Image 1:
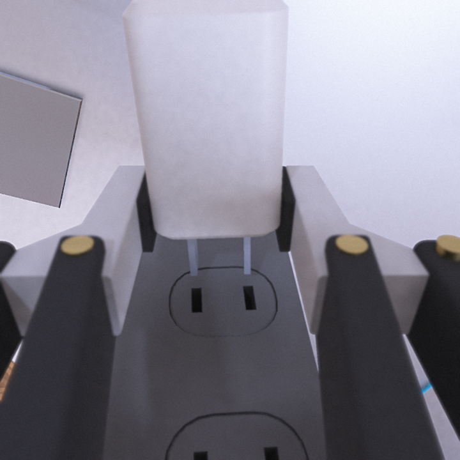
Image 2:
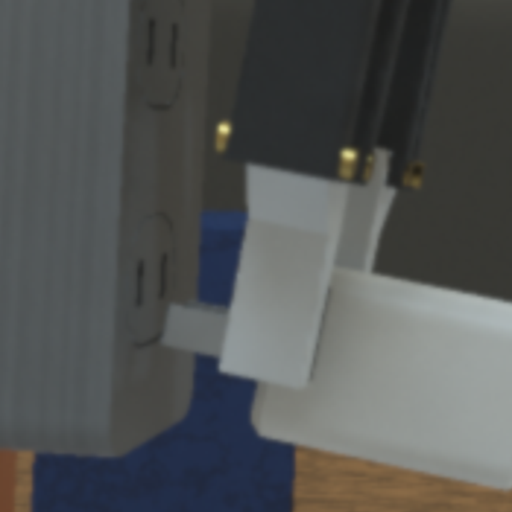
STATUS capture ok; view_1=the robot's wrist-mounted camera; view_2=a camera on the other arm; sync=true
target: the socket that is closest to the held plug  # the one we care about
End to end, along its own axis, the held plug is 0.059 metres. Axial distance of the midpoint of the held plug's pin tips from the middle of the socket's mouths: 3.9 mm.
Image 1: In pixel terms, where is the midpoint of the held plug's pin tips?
(220, 267)

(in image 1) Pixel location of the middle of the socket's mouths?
(223, 298)

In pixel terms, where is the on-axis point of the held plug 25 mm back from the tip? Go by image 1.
(215, 175)

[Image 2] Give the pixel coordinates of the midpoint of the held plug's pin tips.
(174, 321)

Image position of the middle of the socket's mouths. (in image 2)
(151, 279)

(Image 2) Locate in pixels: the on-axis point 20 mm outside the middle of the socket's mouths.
(274, 286)

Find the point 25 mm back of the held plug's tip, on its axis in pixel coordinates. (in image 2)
(326, 354)

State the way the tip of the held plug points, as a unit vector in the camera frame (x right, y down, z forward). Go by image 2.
[-0.98, -0.20, 0.08]

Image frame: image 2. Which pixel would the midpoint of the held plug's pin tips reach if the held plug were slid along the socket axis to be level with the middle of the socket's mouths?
(150, 319)

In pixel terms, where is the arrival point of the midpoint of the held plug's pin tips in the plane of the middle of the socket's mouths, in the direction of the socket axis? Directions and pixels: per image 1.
(220, 278)

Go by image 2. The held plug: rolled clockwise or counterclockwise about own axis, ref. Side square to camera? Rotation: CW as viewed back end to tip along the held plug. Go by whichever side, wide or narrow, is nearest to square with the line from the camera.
Counterclockwise

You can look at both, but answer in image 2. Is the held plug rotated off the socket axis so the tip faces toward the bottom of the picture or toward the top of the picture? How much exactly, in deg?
8.8 degrees up

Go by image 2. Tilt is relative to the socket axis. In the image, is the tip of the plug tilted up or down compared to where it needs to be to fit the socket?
up

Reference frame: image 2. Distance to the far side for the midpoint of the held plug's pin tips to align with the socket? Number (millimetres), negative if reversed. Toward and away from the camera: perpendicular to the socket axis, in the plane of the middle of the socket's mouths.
-1.0

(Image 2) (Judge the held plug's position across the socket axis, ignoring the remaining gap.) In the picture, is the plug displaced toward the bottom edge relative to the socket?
Yes

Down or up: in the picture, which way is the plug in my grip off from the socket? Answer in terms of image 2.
down

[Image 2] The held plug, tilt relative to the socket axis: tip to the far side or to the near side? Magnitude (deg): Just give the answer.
3.4 degrees to the near side

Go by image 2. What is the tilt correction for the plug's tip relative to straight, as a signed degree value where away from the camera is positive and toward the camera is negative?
+3.4°

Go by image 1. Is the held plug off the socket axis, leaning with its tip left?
No

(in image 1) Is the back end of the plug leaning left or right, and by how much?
Left, 3.1°
